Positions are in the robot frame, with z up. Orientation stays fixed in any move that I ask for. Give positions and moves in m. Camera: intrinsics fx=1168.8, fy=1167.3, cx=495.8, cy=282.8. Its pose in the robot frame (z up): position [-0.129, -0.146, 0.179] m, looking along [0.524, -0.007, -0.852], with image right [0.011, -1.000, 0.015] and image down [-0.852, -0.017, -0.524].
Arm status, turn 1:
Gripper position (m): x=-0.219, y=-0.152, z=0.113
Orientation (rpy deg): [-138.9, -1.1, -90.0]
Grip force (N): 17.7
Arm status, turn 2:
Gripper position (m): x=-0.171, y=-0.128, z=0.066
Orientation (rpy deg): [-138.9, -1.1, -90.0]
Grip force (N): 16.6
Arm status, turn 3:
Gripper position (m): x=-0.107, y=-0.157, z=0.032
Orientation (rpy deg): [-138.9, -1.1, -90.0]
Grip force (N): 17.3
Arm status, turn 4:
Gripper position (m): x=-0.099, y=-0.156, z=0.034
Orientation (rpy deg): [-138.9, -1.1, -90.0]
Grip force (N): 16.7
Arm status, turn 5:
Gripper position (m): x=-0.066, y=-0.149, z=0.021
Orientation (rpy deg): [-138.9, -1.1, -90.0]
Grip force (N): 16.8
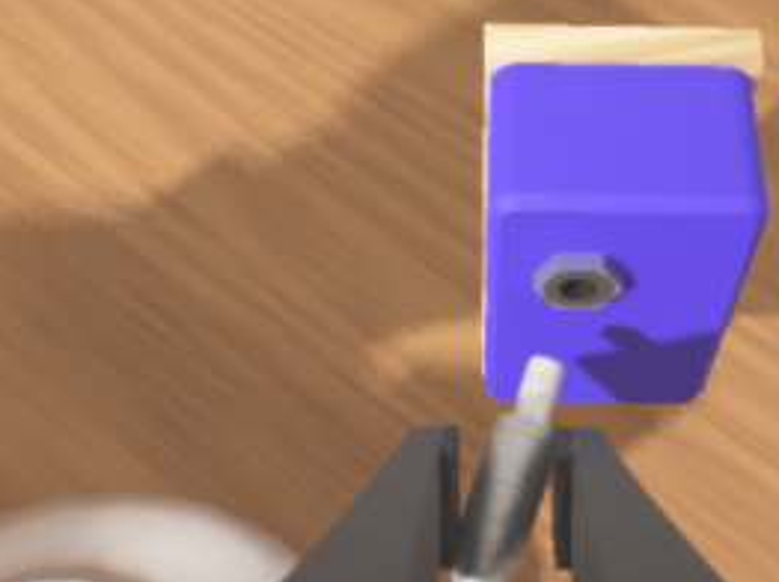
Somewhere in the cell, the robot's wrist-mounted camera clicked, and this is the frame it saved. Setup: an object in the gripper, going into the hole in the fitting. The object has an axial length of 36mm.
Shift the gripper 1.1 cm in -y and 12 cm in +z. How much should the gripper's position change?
x=0.000, y=-0.011, z=0.120
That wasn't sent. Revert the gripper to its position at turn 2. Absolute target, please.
x=-0.171, y=-0.128, z=0.066
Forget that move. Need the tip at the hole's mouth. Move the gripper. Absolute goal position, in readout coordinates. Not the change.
x=-0.058, y=-0.153, z=0.028
